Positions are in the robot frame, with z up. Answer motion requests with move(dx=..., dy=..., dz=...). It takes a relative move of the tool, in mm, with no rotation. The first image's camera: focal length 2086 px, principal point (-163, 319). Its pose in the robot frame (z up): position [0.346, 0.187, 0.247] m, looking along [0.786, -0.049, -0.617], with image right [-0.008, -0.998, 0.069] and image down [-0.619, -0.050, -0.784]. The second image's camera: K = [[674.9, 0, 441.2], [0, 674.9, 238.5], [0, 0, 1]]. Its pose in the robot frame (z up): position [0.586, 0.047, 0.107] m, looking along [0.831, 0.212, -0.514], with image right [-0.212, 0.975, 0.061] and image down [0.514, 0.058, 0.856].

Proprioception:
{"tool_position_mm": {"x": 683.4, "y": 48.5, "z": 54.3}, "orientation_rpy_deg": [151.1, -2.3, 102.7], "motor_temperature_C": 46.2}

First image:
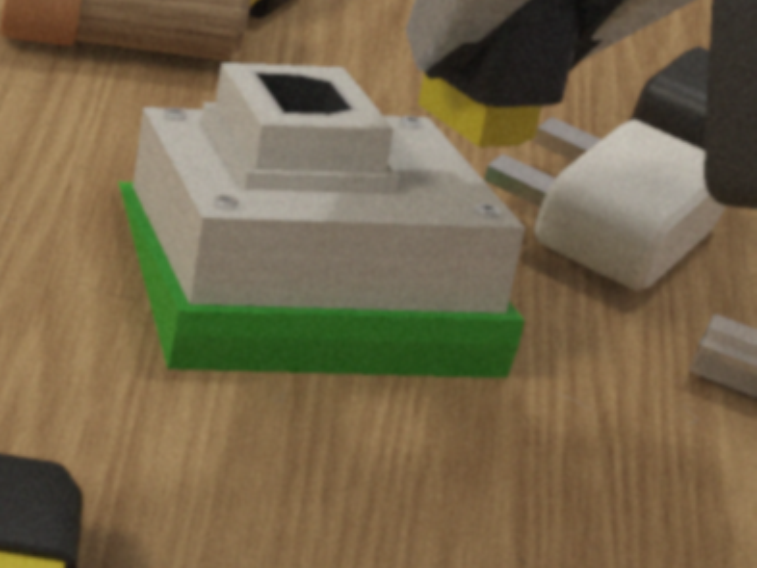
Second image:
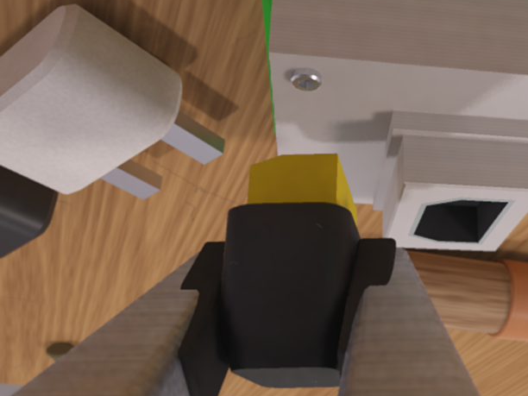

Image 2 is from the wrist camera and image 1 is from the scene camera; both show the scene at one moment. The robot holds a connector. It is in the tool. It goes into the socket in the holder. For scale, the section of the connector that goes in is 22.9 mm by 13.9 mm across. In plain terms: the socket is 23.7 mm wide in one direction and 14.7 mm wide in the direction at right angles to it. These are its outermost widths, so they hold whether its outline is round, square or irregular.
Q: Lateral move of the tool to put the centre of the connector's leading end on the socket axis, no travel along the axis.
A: move(dx=16.2, dy=29.6, dz=-3.8)
